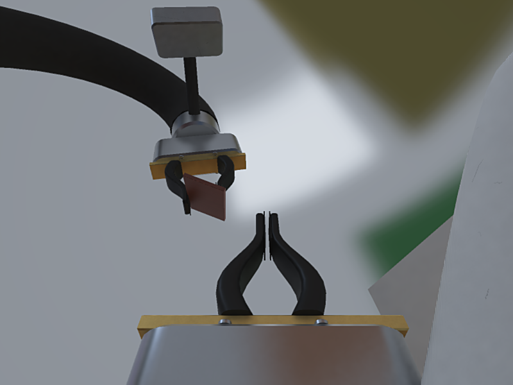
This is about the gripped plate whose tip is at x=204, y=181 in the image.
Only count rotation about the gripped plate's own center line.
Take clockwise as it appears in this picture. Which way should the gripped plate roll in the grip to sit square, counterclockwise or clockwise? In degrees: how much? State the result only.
Counterclockwise, 32°
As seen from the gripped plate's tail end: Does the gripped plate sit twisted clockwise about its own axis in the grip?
No
